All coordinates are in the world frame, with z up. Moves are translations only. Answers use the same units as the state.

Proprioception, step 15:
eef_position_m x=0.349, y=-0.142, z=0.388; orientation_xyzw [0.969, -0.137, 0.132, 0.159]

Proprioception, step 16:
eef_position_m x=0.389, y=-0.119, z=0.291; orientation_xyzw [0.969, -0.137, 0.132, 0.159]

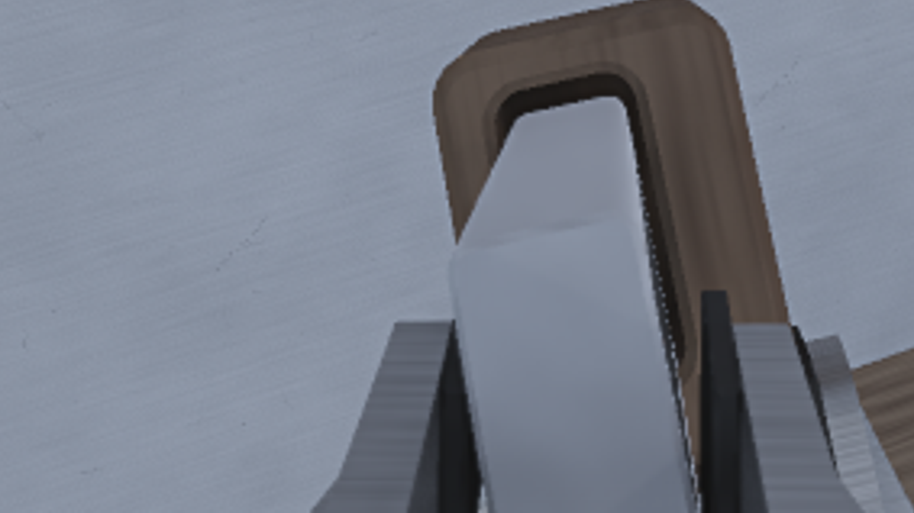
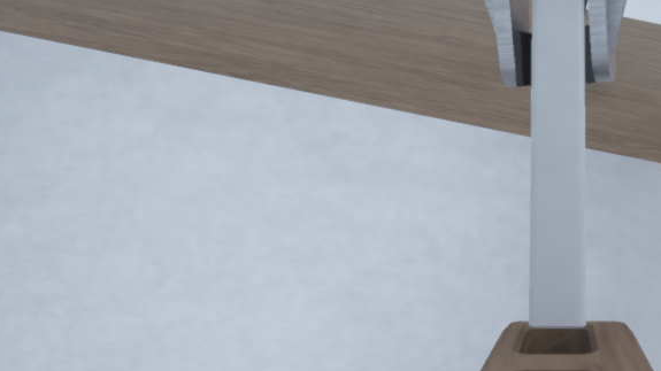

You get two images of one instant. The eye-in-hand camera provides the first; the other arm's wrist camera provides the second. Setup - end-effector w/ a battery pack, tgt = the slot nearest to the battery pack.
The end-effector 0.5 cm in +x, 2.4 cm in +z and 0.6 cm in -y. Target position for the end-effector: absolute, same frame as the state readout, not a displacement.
x=0.394, y=-0.125, z=0.315
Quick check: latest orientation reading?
[0.969, -0.137, 0.132, 0.159]
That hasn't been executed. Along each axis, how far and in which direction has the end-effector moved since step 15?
x=0.040, y=0.023, z=-0.097
